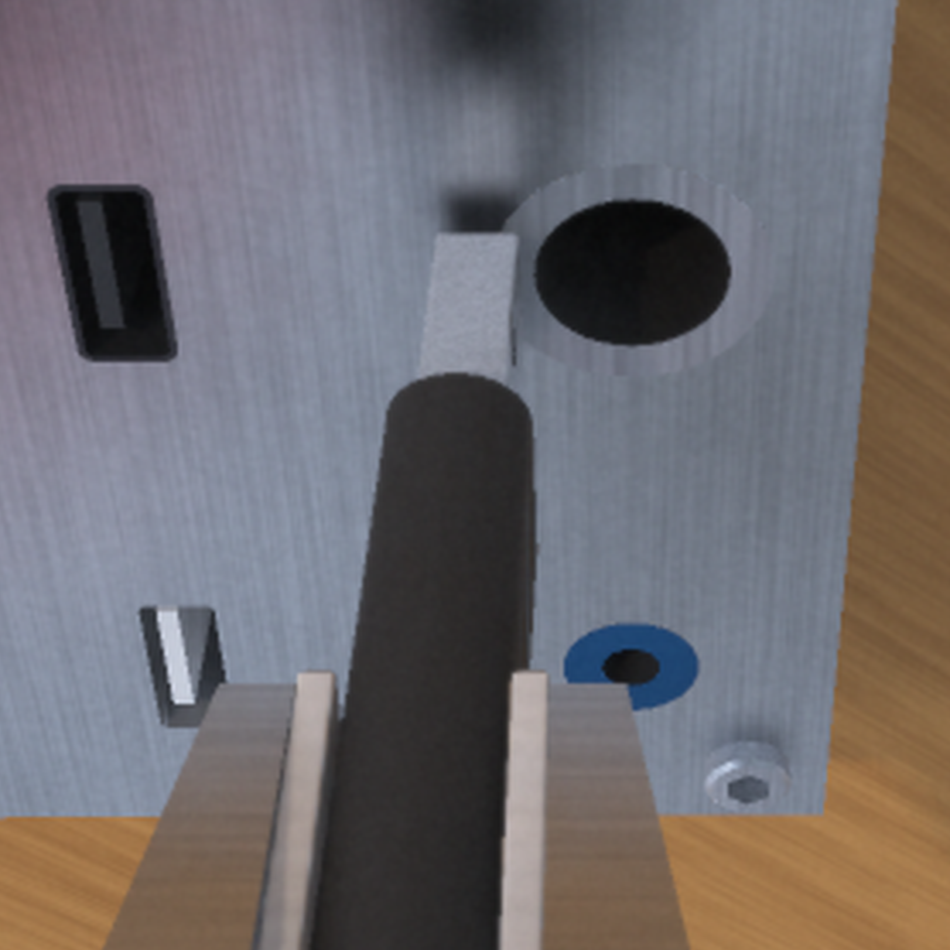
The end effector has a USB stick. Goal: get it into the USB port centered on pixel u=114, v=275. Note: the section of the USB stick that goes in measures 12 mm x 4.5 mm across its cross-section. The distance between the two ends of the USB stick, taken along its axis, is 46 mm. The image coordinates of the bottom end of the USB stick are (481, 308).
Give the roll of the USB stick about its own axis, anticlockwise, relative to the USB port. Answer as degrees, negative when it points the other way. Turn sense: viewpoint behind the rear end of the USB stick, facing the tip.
-0.3
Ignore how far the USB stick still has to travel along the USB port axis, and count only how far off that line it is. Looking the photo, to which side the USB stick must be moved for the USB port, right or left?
Left
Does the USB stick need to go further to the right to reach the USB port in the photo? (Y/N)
N
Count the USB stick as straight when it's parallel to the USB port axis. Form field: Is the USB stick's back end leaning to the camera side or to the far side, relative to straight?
The back end leans 3.1° to the far side.
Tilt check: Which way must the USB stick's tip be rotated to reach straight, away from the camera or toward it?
The tip must be rotated 3.1° away from the camera.
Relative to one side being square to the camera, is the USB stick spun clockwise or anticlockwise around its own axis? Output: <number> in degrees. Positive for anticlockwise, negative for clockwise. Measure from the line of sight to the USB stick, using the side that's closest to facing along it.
6.2
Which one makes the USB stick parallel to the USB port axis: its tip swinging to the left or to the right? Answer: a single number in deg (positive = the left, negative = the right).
0.9
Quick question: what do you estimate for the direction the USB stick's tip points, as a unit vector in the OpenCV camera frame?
[0.03, -0.61, 0.80]
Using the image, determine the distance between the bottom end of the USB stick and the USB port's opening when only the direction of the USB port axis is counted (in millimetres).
1.4
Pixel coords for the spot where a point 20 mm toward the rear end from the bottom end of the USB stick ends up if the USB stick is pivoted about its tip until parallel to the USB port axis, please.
(461, 596)
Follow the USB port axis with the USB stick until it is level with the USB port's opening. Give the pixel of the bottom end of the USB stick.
(483, 291)
